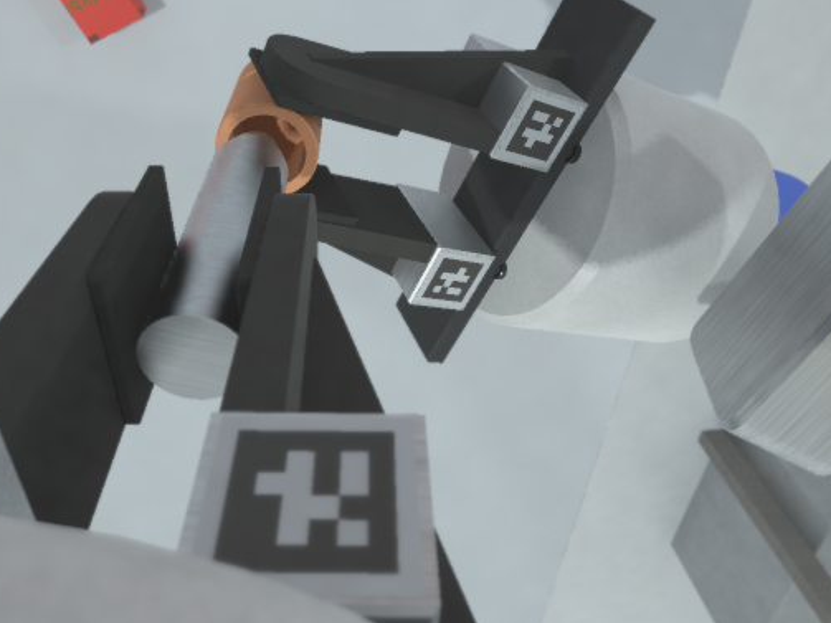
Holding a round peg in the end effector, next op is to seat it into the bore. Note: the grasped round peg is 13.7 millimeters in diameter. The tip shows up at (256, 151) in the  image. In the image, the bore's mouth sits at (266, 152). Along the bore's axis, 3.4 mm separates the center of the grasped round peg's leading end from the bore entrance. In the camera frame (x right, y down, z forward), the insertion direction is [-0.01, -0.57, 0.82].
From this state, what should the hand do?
Move the round peg 2 mm right and 1 mm to the far side. Then guide it straight in.
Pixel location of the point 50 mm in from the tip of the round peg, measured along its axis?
(205, 318)
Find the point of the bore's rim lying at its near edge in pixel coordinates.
(276, 116)
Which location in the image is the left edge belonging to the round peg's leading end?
(233, 145)
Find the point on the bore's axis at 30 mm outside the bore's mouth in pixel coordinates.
(246, 233)
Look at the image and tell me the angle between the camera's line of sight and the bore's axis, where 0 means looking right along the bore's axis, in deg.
26°
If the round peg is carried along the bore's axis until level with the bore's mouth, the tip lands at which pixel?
(258, 144)
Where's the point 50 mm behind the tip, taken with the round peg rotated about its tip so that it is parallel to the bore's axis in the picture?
(210, 316)
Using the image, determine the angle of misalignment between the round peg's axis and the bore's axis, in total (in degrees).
1°
